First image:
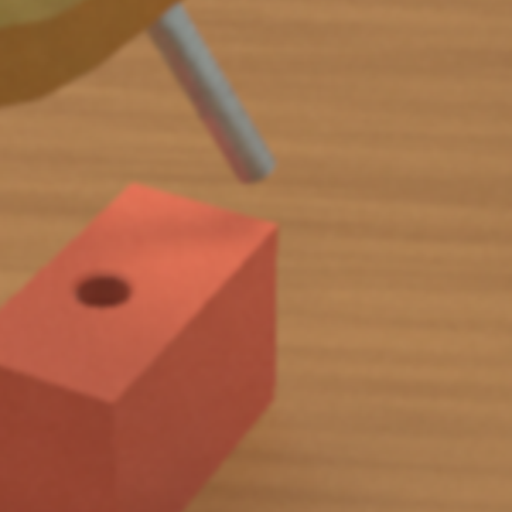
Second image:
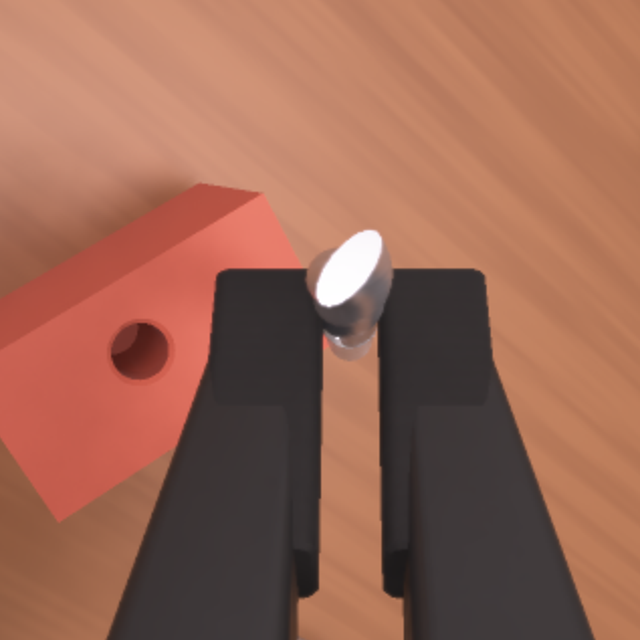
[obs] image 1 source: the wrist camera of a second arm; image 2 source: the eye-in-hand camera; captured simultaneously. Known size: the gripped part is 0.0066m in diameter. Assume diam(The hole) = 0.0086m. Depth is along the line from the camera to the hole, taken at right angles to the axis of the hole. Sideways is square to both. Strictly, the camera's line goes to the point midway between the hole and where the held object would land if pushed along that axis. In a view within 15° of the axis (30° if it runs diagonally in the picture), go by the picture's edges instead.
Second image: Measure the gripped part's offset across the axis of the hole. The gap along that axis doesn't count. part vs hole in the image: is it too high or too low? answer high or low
high

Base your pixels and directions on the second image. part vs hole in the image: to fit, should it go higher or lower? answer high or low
low

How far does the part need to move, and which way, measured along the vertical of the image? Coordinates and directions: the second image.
17 mm toward the bottom

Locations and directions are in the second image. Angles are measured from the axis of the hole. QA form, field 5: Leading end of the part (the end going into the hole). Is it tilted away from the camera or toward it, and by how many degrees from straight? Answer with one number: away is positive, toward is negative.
28°

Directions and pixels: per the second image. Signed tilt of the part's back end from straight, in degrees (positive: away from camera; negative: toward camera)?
-28°

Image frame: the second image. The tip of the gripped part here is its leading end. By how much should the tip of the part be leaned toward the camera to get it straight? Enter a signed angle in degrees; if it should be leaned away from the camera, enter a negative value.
28°

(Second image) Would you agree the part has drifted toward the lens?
No

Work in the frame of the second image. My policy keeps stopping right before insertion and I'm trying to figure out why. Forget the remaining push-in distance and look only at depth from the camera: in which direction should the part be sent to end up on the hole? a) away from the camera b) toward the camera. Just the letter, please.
b

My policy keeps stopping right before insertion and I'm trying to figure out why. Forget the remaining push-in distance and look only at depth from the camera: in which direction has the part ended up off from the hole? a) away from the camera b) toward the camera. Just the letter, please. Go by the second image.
a
